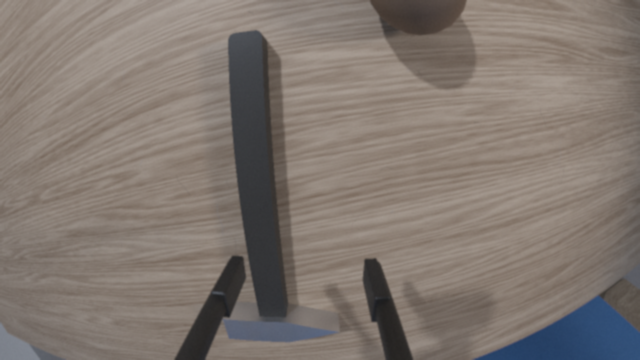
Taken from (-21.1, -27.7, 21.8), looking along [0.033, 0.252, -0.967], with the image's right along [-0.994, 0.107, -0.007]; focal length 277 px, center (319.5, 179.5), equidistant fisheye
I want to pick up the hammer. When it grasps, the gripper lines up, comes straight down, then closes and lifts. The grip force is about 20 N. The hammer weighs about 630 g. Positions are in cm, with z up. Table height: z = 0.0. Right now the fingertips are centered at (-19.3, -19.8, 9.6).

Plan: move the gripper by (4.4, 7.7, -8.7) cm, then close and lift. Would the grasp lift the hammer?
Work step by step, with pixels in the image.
Open fingertips: (241, 287) and (306, 291)
Their height above the table: 0.9 cm
Way in: clear.
The fingers overlap it by 1.3 cm from their tips.
Width at the pads: 2.6 cm
Once gripped, the pads press on it head-on.
Weight: about 630 g
Center of mass: (269, 309), 2.1 cm horizontally from the middle of where it's gripped
The pads can hold that.
Answer: Yes

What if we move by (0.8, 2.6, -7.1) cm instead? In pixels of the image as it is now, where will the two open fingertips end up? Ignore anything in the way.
(264, 248) and (342, 249)

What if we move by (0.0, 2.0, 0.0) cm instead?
(253, 296) and (364, 298)
